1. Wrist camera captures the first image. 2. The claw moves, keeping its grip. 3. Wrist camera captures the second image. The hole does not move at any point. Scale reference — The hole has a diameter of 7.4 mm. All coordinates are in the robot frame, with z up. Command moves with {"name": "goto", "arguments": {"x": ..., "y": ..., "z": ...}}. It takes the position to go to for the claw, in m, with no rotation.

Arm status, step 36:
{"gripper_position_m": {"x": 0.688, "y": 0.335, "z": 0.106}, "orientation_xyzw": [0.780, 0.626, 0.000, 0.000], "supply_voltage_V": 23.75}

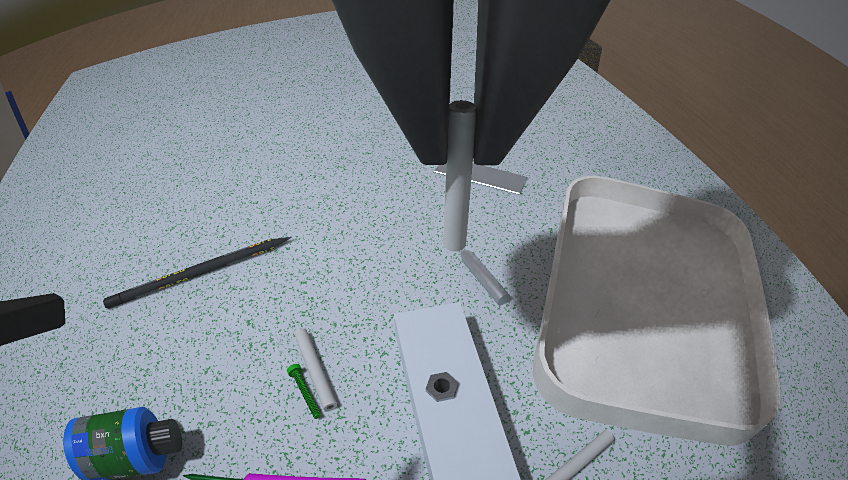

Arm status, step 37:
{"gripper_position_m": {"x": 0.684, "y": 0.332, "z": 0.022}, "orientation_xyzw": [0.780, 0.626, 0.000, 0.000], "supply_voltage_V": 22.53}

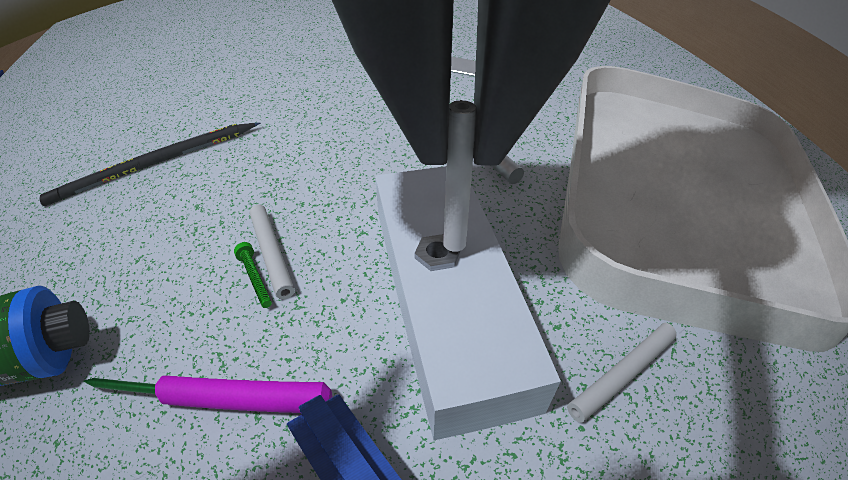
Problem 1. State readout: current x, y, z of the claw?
{"x": 0.684, "y": 0.332, "z": 0.022}
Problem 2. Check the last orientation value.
[0.780, 0.626, 0.000, 0.000]
